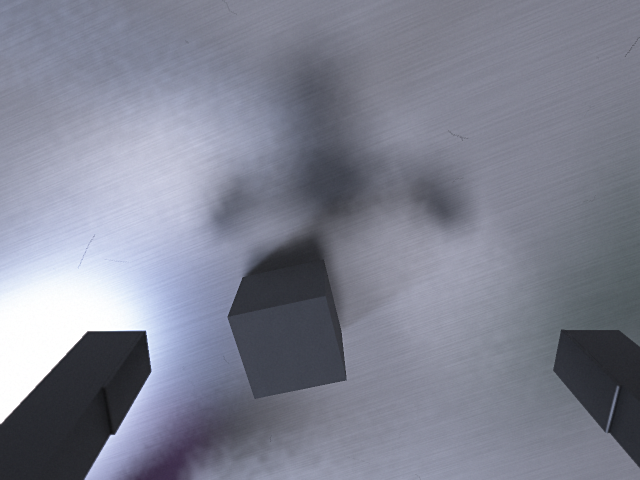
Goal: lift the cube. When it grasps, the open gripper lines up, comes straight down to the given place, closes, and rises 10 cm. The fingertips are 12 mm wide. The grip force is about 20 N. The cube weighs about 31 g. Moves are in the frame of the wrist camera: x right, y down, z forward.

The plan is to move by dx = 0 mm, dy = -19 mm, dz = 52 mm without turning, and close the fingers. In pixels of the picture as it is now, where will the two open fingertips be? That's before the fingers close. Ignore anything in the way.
(201, 265) and (484, 265)

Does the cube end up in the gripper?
No

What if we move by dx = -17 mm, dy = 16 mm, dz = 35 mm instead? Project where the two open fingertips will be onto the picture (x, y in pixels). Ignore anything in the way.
(138, 373) and (453, 372)
